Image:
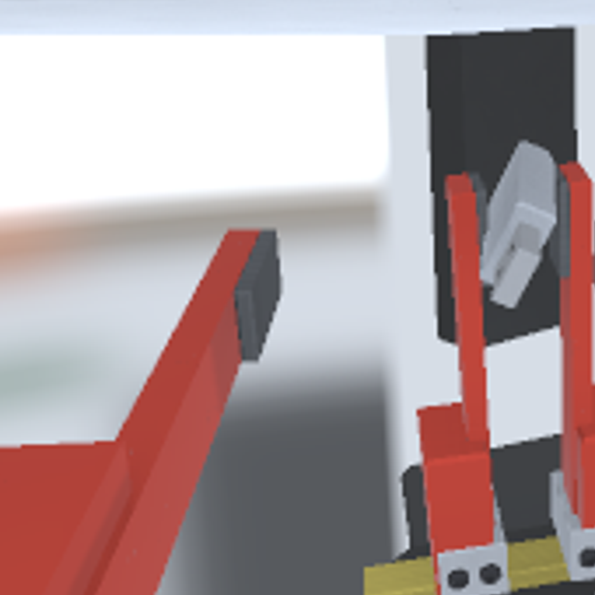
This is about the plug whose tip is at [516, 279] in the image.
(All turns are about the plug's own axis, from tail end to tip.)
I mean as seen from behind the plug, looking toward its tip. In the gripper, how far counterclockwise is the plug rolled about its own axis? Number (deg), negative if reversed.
27
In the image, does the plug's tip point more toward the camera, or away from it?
Toward
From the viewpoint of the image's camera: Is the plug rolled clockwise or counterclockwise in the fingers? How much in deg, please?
27 degrees clockwise
